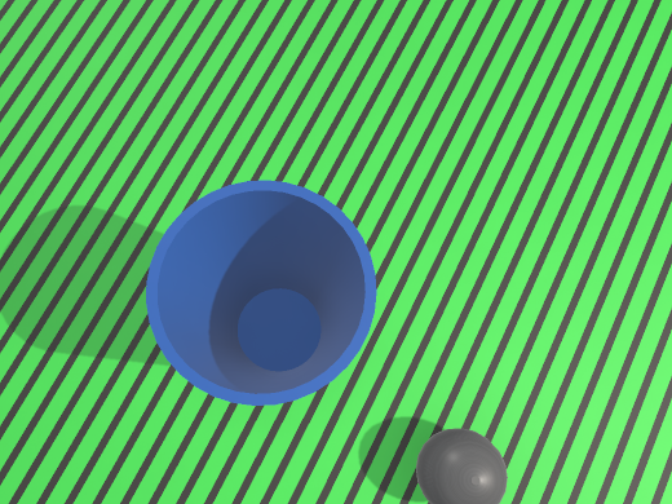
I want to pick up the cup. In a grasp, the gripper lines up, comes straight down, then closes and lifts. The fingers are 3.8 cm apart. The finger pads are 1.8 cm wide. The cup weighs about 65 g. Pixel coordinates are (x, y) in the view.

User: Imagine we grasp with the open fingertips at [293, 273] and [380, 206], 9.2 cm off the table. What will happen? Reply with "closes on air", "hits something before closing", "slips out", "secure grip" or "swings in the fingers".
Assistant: secure grip
